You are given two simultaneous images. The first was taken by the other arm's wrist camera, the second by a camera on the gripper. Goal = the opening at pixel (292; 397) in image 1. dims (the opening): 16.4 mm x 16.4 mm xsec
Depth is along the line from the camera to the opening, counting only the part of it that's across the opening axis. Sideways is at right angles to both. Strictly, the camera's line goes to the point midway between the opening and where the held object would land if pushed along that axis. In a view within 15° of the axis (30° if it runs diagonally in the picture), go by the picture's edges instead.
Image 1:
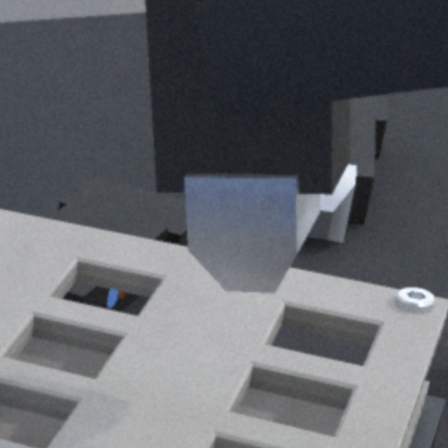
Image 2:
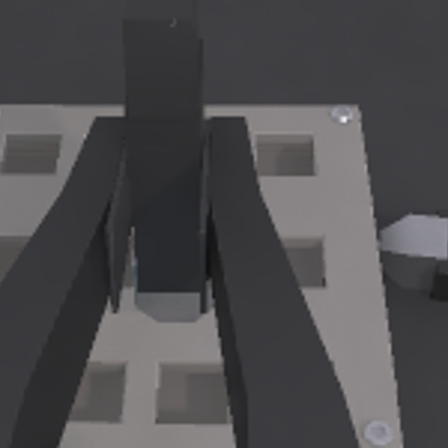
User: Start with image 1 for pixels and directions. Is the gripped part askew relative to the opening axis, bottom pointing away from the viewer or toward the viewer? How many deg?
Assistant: toward, 1°
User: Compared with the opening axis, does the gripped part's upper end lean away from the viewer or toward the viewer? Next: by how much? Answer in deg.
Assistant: away, 1°
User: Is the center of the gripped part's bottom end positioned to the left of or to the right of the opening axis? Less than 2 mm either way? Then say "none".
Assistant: left
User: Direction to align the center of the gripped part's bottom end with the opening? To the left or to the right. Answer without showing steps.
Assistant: right
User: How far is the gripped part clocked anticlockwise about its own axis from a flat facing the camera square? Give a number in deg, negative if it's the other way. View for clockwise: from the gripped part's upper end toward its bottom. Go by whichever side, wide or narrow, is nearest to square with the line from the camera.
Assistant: -14
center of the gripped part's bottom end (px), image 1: [256, 282]
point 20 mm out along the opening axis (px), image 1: [314, 288]
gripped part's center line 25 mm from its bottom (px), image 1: [251, 128]
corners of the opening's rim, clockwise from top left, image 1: [253, 363], [354, 386], [334, 435], [228, 409]
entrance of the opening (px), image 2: [192, 391]
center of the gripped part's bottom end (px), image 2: [177, 311]
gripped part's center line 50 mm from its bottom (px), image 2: [168, 118]
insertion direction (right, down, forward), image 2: [0.00, 0.74, 0.67]
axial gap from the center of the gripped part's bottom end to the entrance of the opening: 20.6 mm
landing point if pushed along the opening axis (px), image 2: [180, 361]
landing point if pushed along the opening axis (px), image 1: [235, 394]
